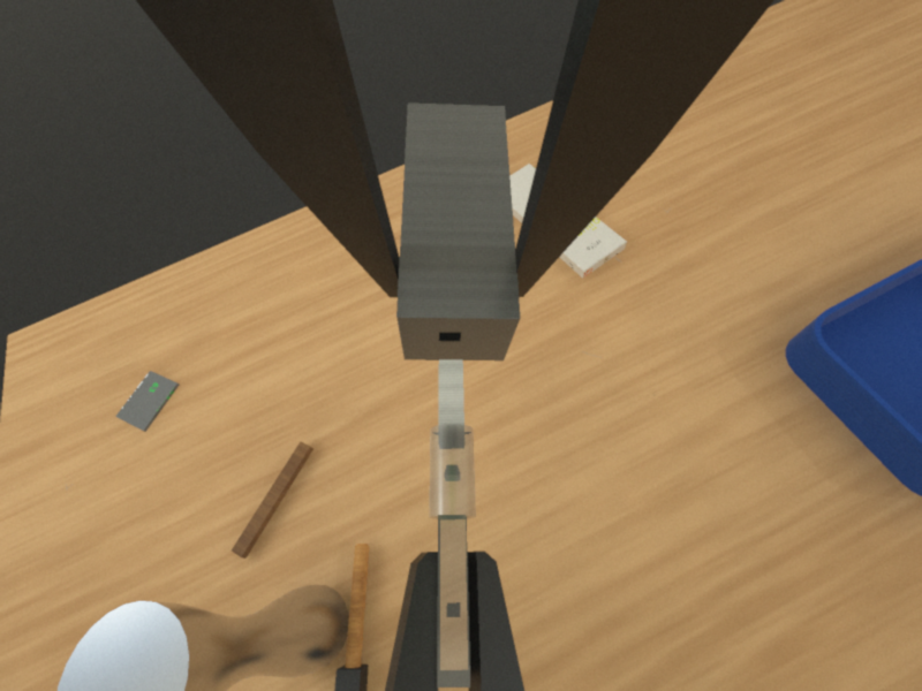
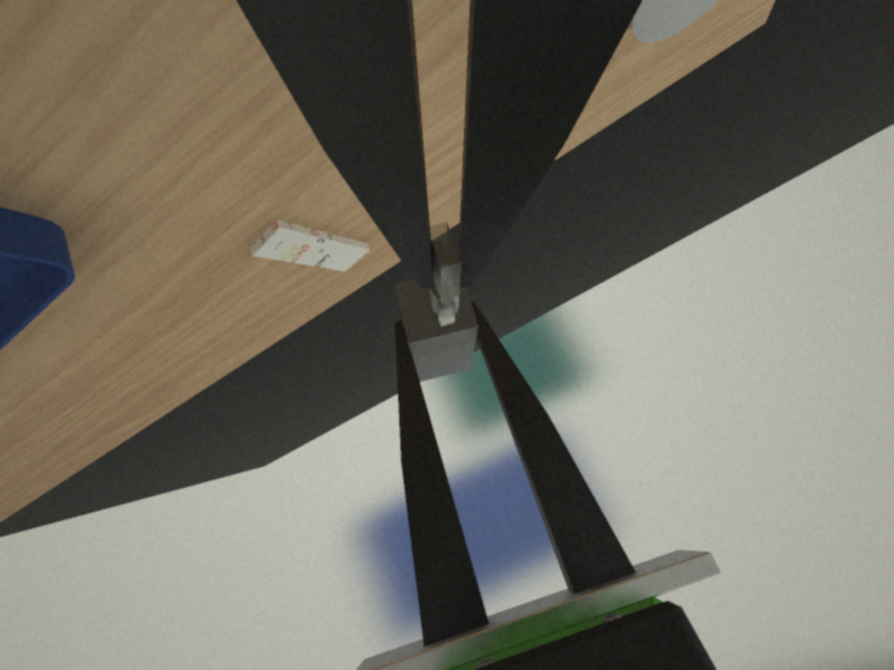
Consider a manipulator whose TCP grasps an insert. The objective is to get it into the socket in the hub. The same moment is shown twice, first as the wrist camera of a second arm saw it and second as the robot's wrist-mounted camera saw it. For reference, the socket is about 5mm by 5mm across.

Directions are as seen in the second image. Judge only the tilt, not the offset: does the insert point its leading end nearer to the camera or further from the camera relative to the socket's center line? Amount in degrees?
2° further
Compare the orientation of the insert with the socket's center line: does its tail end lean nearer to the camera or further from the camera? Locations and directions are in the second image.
nearer
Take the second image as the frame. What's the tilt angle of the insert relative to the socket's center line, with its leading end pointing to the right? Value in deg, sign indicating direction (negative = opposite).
0
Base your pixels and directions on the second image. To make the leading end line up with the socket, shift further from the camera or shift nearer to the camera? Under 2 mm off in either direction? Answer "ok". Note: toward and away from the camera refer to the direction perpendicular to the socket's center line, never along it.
further
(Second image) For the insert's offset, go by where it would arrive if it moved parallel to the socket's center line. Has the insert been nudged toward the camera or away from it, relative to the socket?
Toward it
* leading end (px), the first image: [451, 364]
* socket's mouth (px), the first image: [449, 336]
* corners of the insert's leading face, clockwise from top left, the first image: [438, 359], [462, 359], [462, 368], [439, 369]
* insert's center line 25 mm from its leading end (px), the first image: [452, 492]
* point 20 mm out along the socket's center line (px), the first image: [450, 423]
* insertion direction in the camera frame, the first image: [-0.01, -0.92, 0.40]
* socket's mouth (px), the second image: [441, 310]
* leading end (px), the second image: [445, 318]
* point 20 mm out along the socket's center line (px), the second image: [439, 286]
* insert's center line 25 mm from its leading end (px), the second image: [445, 290]
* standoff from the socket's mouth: 9.4 mm
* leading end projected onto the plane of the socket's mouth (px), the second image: [445, 327]
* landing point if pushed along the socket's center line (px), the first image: [450, 323]
